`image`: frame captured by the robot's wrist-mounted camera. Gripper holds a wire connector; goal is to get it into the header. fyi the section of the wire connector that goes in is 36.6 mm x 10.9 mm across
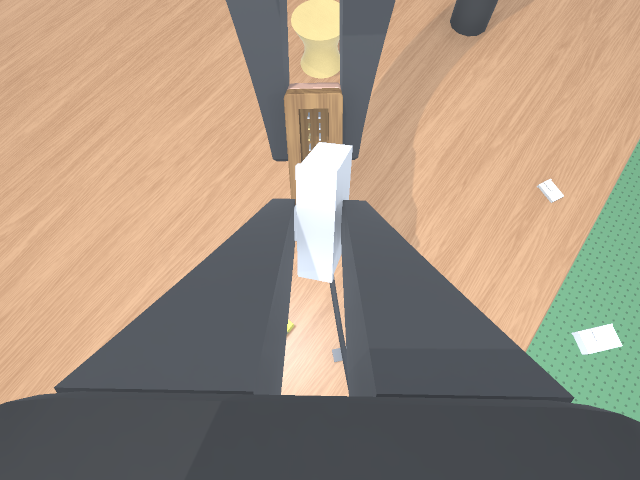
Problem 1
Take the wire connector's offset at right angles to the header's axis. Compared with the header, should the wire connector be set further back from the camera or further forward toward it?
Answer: Further forward
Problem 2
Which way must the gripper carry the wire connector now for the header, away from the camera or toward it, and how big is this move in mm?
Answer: Toward the camera, 4.1 mm.
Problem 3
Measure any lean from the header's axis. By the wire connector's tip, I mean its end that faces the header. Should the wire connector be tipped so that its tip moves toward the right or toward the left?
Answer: Its tip should move toward the left.
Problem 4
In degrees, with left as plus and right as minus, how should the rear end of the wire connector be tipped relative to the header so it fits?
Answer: -15°
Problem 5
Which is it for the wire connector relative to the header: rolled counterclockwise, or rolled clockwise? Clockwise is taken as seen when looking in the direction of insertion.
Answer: Clockwise
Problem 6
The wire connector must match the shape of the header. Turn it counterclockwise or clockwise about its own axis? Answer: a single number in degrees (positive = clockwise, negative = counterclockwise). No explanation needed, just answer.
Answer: -2
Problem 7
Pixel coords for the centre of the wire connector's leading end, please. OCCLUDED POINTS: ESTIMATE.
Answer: (333, 195)
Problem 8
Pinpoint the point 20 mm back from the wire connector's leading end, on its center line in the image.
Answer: (318, 224)
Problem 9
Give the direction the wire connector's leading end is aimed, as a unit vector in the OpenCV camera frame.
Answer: [0.26, -0.53, 0.80]
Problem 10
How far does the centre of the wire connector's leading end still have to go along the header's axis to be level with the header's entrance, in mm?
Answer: 27.2 mm
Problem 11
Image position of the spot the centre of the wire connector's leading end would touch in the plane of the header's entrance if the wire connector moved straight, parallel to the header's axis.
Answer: (332, 166)
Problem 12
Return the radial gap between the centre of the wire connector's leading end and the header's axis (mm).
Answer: 8.0 mm
